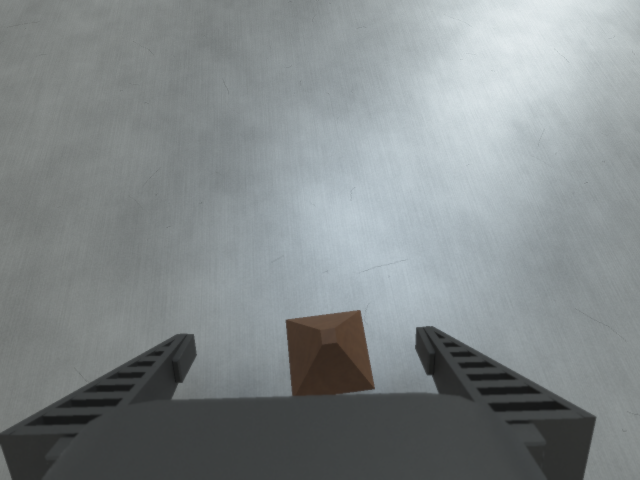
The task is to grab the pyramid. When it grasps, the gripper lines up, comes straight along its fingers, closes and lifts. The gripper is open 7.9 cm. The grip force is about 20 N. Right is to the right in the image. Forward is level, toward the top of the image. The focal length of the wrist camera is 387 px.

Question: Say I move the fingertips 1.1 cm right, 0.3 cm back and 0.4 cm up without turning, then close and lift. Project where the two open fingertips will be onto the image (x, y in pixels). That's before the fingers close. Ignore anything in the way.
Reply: [222, 350] and [450, 343]

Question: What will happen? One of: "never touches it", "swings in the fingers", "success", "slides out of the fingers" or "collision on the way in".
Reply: never touches it
